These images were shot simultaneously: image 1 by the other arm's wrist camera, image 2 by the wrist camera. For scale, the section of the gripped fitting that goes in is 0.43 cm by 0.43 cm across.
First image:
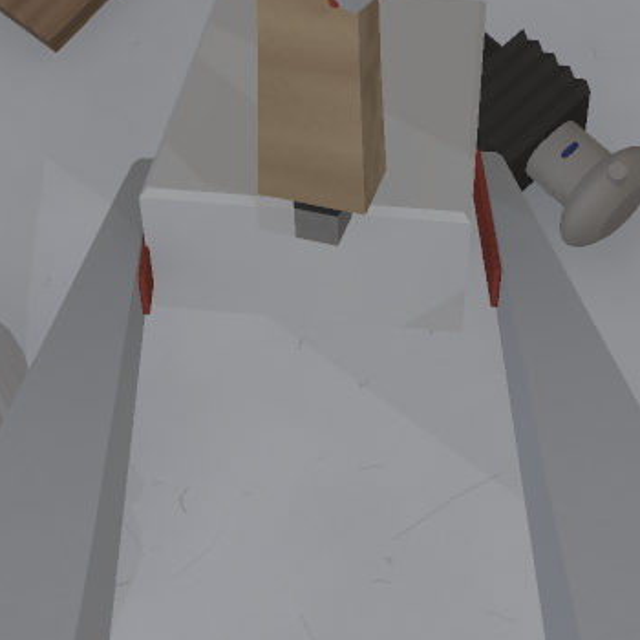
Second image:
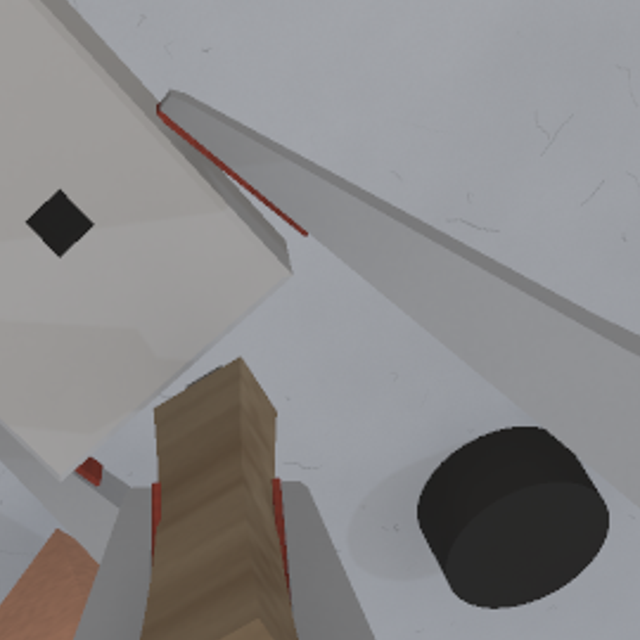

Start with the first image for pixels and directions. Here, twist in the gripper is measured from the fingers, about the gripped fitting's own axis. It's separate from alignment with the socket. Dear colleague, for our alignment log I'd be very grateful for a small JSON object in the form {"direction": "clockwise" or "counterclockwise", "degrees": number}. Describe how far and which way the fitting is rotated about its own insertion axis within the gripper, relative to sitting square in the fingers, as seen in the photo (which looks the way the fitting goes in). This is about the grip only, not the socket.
{"direction": "counterclockwise", "degrees": 30}
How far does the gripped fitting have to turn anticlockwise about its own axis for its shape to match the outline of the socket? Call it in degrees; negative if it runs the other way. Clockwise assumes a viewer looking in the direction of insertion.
10
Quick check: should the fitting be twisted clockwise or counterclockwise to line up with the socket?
counterclockwise
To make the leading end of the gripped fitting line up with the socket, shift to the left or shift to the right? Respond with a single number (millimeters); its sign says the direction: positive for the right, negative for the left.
3.4
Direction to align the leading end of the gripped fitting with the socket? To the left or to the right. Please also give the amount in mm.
3.4 mm right
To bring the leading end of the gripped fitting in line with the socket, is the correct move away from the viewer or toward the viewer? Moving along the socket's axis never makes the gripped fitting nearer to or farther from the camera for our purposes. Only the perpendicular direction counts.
Away
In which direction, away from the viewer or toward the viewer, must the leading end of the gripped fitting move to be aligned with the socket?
Away
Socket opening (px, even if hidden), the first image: (356, 91)
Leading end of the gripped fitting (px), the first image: (323, 228)
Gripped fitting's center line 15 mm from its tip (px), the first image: (320, 101)
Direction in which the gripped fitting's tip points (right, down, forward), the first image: [0.01, 0.77, 0.63]
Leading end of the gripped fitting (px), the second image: (214, 391)
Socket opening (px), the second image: (59, 223)
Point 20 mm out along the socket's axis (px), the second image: (42, 274)
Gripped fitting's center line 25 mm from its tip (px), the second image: (216, 481)
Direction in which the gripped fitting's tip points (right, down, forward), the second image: [-0.04, -0.41, 0.91]
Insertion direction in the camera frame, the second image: [-0.05, -0.40, 0.91]
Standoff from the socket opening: 0.2 mm
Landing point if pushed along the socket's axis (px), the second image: (214, 390)
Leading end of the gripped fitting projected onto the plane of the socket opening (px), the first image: (323, 229)
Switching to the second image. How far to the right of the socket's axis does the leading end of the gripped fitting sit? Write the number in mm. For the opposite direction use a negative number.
17.4
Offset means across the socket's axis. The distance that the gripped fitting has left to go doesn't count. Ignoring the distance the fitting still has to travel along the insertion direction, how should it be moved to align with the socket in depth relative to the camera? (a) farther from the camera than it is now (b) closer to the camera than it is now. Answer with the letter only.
b
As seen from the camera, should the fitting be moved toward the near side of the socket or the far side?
near
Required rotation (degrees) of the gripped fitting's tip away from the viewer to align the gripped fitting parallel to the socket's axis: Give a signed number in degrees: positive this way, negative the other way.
0
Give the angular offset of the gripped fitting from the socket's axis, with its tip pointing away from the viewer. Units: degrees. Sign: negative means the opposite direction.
0
